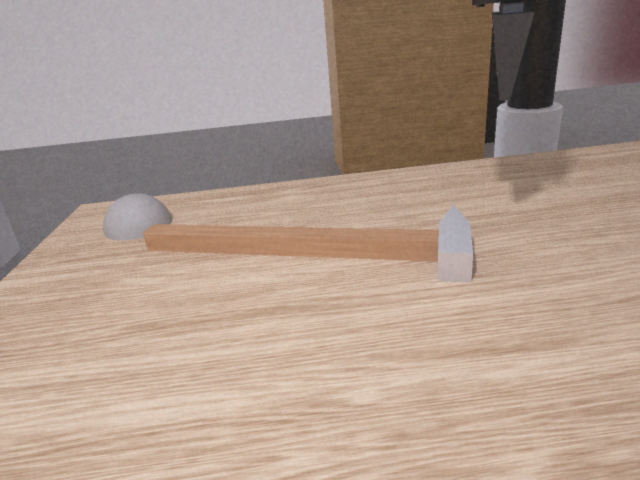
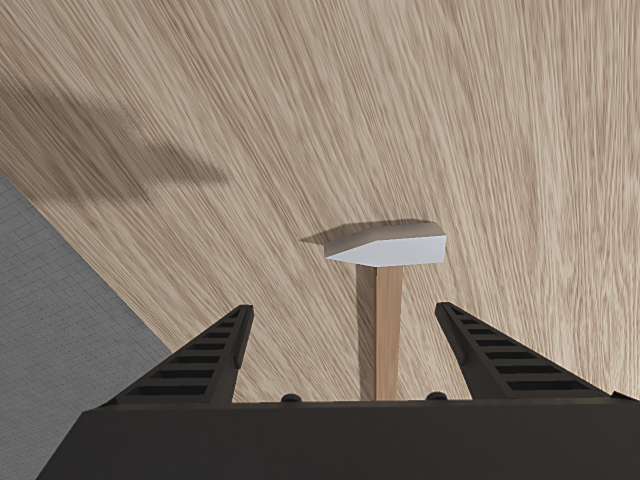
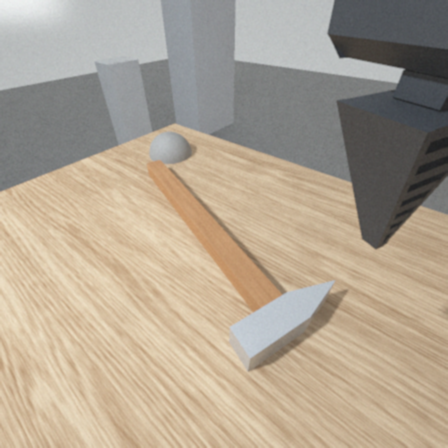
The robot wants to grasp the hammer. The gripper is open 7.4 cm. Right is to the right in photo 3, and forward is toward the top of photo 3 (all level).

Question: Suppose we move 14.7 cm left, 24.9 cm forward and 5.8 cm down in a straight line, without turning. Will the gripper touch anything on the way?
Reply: No.
